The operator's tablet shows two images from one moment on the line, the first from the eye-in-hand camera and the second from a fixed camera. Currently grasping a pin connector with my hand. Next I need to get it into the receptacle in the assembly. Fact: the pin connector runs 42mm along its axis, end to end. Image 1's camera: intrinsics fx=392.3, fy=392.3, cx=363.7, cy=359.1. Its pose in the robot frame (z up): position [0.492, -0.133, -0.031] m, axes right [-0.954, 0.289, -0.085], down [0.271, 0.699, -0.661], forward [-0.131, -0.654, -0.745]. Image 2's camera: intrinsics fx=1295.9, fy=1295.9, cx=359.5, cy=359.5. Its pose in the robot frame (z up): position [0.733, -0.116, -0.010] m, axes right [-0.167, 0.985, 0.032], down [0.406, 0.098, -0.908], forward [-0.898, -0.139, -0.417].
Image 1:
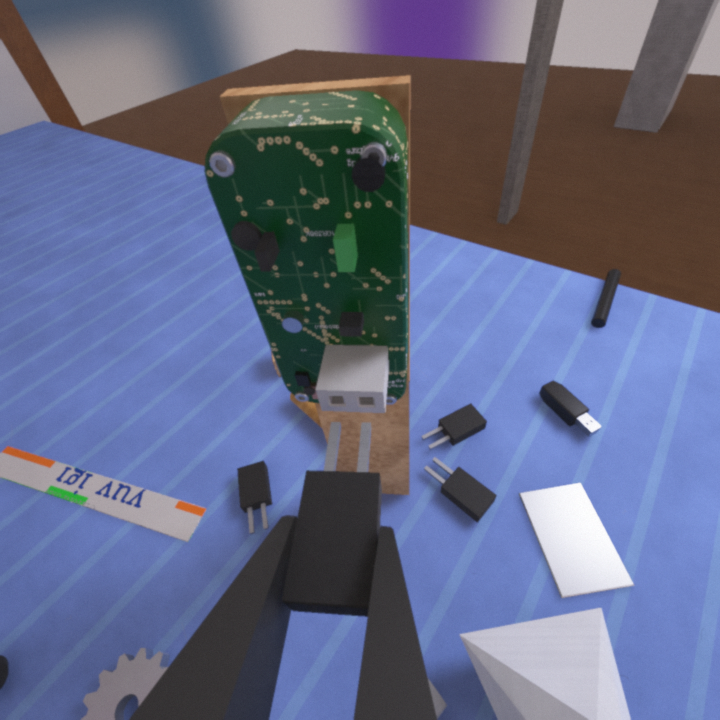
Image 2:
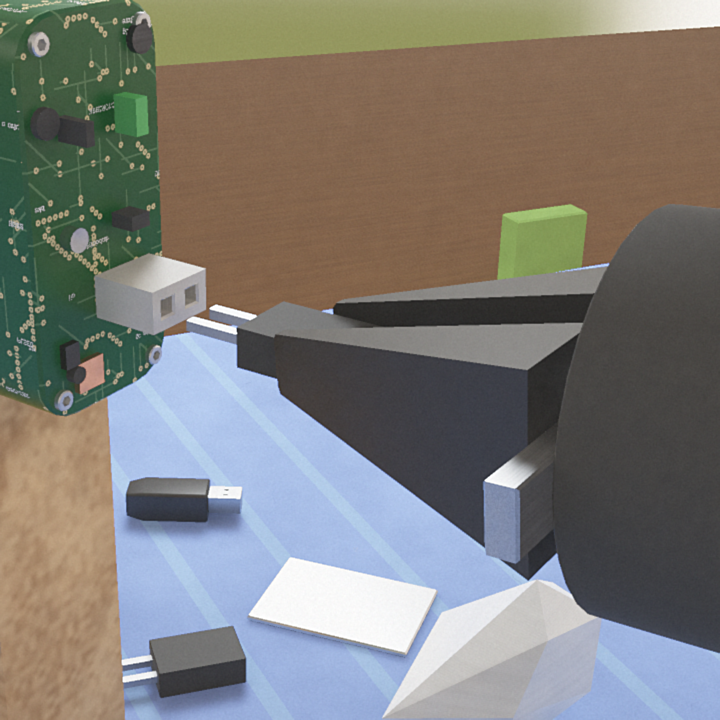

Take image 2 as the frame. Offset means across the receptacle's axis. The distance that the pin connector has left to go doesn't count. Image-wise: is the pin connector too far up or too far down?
Too far down
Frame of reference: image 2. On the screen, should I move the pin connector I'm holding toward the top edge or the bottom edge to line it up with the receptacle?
top
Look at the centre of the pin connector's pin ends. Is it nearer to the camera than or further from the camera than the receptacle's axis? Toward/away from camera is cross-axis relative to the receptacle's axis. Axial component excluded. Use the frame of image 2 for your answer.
further
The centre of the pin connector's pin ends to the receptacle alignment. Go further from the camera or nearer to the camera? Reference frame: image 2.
nearer
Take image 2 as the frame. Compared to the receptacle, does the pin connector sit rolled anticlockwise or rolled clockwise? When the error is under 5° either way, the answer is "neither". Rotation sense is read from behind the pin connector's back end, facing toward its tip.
neither
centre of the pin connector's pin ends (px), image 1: [351, 424]
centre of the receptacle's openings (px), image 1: [351, 401]
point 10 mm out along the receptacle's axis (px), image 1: [346, 434]
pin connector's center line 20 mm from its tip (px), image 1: [342, 499]
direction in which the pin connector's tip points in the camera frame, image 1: [0.08, -0.75, 0.66]
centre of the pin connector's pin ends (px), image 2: [201, 317]
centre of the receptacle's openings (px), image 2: [180, 301]
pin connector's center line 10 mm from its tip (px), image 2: [239, 328]
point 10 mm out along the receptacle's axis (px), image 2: [216, 312]
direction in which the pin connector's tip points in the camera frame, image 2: [-0.86, -0.23, 0.46]
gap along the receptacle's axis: 5.5 mm
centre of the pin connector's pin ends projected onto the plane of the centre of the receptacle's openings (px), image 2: [181, 312]
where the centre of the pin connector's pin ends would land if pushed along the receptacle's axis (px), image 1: [353, 407]
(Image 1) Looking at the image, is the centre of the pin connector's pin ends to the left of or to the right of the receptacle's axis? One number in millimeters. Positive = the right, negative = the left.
0.9
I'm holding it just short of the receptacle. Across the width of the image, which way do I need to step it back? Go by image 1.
To the left.
